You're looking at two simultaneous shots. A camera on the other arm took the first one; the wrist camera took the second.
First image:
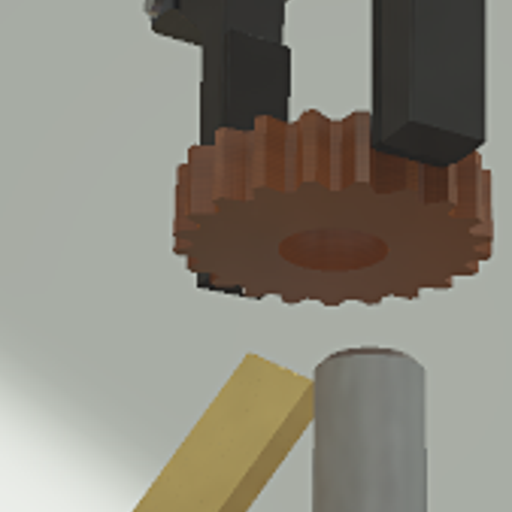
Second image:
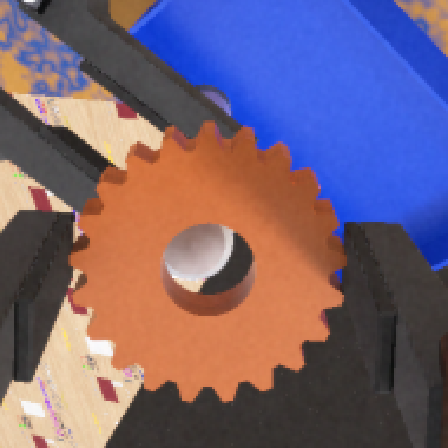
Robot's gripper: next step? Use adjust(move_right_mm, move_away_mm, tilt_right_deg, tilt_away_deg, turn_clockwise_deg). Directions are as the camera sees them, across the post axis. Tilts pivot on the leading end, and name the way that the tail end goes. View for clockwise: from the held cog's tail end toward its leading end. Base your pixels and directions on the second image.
adjust(-2.5, 3.5, 0, 0, 0)
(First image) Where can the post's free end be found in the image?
(369, 361)
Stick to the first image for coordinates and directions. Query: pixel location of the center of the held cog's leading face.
(333, 250)
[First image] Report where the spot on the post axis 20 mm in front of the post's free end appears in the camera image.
(369, 203)
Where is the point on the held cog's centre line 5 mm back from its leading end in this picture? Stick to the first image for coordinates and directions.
(333, 211)
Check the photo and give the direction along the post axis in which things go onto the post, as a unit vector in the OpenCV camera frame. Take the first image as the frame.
[0.00, 0.95, -0.32]
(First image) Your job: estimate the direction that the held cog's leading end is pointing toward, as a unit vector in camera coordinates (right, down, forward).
[0.00, 0.95, -0.32]
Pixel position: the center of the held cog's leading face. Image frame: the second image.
(208, 250)
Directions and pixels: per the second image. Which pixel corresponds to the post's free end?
(192, 243)
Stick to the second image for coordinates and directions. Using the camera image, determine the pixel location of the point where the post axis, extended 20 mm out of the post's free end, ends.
(188, 287)
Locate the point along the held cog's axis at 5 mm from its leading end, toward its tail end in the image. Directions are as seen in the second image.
(208, 261)
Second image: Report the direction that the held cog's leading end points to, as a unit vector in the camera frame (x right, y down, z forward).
[-0.01, -0.11, 0.99]
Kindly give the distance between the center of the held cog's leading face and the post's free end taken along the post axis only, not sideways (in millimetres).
14 mm
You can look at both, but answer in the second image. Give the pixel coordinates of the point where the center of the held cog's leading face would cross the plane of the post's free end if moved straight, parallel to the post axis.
(209, 222)
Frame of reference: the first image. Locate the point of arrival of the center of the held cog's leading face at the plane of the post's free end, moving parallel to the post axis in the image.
(332, 363)
